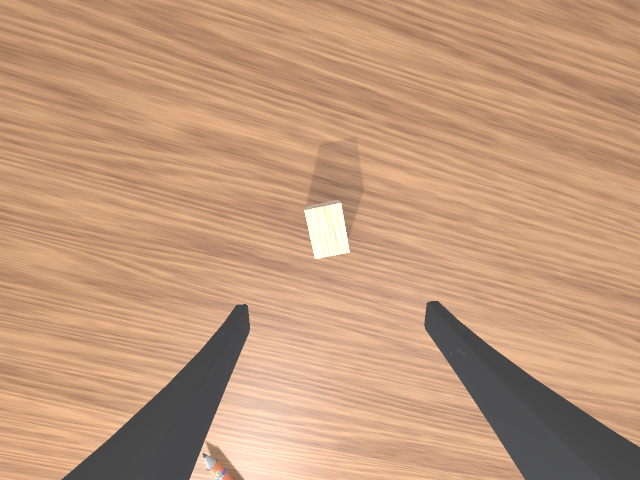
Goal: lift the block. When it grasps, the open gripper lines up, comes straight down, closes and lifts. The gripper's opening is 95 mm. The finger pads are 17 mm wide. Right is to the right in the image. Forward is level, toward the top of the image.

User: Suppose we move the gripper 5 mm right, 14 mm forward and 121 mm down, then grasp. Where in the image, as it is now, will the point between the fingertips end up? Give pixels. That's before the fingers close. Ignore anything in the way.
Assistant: [333, 235]

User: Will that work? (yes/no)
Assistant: yes

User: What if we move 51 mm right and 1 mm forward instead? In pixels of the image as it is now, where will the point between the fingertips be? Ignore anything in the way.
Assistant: [431, 313]

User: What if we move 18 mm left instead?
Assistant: [304, 315]

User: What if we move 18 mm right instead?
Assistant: [370, 315]

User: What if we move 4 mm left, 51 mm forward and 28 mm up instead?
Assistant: [336, 237]

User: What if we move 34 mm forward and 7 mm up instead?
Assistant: [340, 259]

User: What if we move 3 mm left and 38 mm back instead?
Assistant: [331, 372]

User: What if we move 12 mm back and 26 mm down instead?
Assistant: [333, 309]

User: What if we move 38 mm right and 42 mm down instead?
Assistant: [385, 281]
